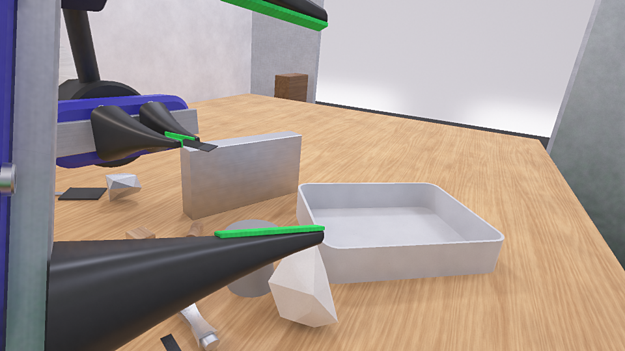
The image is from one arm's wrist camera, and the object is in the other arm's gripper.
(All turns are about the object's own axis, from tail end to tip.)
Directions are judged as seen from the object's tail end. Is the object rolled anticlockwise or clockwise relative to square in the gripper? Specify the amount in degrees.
clockwise, 15.4 degrees
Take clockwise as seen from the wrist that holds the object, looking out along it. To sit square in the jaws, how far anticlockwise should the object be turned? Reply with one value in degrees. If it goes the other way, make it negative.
15.4
